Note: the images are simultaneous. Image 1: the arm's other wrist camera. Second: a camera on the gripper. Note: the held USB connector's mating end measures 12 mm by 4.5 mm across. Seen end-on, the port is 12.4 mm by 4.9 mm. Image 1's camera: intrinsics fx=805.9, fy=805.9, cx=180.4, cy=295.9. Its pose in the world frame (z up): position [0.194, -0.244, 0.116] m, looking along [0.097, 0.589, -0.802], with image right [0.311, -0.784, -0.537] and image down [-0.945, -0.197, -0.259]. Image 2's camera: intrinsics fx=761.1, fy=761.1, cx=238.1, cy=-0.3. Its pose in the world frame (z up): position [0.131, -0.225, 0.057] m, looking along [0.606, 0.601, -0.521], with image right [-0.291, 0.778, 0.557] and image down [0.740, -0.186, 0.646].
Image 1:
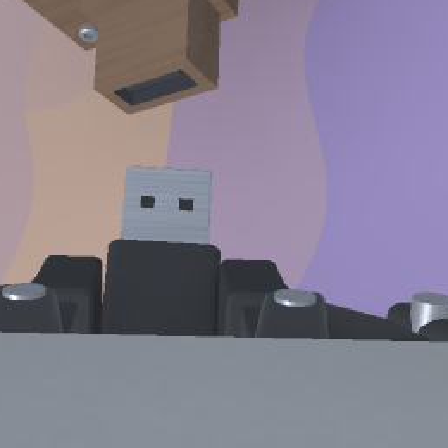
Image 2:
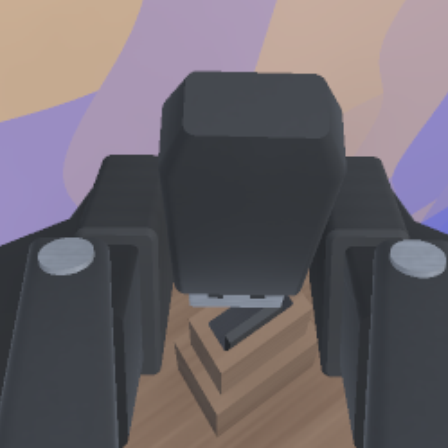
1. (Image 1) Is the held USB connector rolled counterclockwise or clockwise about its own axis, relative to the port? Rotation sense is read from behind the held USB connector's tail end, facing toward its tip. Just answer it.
Clockwise
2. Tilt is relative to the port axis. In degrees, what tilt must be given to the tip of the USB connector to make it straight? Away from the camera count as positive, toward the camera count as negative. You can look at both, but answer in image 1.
-5°
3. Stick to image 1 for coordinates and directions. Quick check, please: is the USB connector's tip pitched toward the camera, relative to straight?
No
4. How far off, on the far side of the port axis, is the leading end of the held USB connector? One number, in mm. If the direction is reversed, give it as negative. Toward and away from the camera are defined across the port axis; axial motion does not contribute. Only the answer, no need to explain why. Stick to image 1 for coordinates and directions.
-1.6
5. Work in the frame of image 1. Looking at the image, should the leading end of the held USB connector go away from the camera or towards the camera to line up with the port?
Away
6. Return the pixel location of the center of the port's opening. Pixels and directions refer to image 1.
(155, 88)
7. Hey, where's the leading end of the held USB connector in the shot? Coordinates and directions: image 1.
(168, 175)
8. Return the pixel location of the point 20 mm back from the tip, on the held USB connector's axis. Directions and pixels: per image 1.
(160, 306)
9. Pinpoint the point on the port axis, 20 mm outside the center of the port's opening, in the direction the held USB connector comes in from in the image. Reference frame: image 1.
(148, 213)
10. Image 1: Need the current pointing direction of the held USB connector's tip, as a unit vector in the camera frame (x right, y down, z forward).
[0.05, -0.93, 0.36]
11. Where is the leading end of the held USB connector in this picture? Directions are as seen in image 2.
(235, 289)
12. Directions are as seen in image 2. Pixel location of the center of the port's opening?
(251, 313)
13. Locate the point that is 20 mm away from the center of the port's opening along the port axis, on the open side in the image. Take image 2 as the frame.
(256, 263)
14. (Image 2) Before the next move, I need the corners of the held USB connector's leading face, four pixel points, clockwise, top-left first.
(191, 271), (280, 273), (280, 308), (189, 306)
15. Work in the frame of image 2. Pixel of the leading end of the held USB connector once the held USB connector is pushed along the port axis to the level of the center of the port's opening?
(233, 324)
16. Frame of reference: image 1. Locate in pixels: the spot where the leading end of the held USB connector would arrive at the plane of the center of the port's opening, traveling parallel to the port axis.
(172, 83)
